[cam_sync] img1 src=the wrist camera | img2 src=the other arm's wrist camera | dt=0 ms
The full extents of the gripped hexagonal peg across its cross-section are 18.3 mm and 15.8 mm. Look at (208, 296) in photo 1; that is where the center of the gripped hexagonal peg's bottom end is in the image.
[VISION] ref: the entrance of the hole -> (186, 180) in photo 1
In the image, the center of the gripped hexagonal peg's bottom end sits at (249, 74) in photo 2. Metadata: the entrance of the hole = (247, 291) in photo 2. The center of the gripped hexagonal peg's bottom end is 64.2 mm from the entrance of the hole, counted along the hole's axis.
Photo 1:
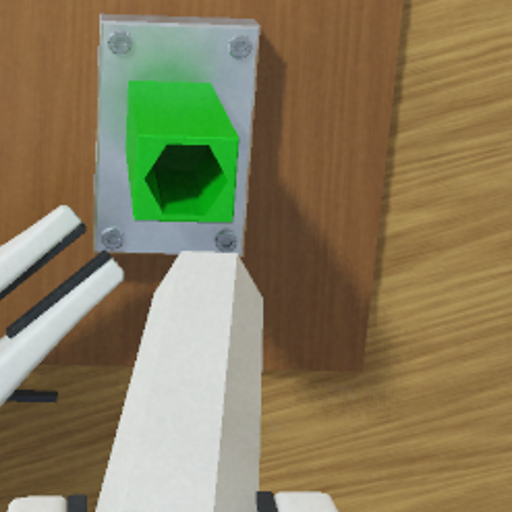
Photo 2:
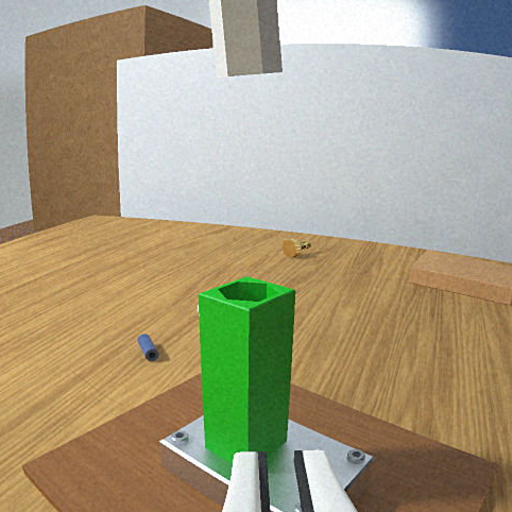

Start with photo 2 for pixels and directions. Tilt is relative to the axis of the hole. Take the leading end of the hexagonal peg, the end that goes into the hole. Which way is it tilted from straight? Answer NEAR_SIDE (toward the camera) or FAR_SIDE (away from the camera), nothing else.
FAR_SIDE
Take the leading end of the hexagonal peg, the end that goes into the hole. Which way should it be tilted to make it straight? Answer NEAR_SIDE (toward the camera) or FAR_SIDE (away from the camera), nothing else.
NEAR_SIDE
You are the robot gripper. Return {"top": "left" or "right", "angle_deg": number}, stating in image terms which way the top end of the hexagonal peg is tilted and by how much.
{"top": "left", "angle_deg": 6}
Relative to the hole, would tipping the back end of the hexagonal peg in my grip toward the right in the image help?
Yes
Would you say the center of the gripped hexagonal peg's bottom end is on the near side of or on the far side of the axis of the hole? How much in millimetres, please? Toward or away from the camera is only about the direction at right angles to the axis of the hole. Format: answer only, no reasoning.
Near side, 1.9 mm
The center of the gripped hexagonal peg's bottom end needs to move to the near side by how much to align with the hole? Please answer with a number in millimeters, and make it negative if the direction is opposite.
-1.9
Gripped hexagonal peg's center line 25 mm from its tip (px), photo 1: (198, 363)
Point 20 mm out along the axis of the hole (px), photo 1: (194, 208)
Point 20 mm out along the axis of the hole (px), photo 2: (248, 227)
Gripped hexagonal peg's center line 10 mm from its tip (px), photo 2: (246, 39)
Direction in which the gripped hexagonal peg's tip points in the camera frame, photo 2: [0.08, 0.86, 0.51]
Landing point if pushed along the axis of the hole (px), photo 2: (246, 293)
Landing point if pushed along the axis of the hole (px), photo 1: (178, 183)
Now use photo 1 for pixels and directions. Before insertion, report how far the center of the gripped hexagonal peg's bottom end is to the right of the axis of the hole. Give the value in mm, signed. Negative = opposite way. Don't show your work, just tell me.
-1.9
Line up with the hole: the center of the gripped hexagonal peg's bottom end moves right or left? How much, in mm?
Right, 1.9 mm
